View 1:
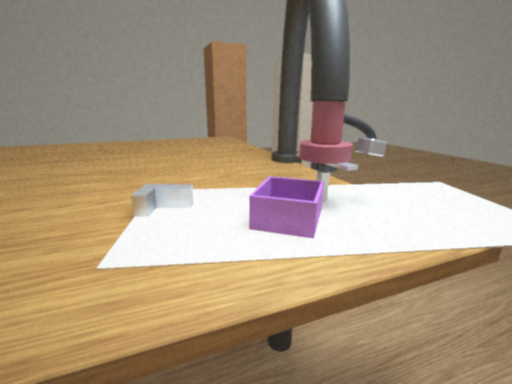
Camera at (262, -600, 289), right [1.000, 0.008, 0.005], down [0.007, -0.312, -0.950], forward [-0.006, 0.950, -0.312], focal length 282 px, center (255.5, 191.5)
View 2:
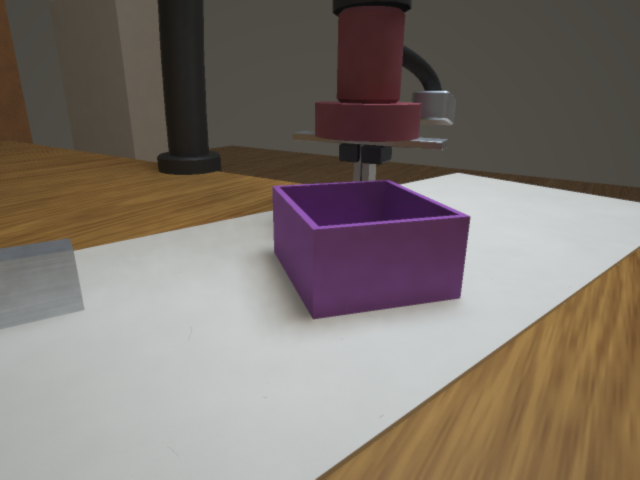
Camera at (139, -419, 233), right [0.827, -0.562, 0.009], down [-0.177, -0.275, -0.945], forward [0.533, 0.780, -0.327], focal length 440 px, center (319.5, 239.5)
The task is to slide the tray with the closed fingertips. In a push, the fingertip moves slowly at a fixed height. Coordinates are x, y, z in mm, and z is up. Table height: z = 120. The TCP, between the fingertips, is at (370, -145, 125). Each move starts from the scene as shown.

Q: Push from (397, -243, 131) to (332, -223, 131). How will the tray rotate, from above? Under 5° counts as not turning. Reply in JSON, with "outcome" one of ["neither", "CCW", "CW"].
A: {"outcome": "neither"}

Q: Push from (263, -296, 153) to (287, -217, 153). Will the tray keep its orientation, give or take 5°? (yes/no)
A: no

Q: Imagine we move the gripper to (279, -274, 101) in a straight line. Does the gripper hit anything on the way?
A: Yes.

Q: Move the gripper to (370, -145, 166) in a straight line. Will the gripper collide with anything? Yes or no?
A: No

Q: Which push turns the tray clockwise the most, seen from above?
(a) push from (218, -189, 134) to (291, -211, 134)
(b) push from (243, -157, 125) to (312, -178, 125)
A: (b)

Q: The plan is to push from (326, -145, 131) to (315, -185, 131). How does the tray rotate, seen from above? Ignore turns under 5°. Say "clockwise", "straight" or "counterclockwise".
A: straight

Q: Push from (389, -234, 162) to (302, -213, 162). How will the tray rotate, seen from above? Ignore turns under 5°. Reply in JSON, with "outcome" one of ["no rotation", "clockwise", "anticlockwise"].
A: {"outcome": "no rotation"}

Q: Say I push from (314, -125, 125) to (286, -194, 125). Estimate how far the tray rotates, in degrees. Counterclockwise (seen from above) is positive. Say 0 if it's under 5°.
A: 24

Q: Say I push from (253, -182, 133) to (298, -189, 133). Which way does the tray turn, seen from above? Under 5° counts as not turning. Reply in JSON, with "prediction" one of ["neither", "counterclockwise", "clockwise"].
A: {"prediction": "clockwise"}

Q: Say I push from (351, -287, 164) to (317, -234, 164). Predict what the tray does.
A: It slides, and turns clockwise by about 20° (seen from above).

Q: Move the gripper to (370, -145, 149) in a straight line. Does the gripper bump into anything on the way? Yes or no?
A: No

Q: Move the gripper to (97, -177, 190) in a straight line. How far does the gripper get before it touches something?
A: About 61 mm

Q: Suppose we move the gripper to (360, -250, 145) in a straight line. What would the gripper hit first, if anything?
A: The tray
